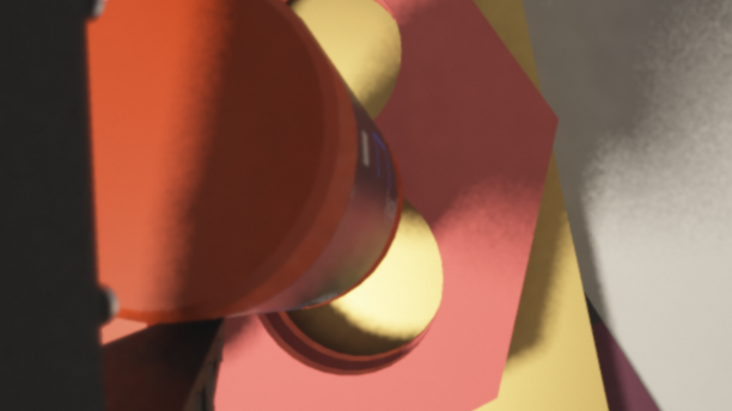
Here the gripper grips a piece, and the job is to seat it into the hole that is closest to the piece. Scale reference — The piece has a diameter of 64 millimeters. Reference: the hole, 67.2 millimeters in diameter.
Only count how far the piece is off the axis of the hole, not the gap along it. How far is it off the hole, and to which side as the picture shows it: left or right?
7.4 mm to the left
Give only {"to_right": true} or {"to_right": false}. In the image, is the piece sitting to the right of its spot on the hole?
{"to_right": false}
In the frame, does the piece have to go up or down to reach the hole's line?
It has to go down in the frame.
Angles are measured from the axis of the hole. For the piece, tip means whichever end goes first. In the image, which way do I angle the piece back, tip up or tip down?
Tip up
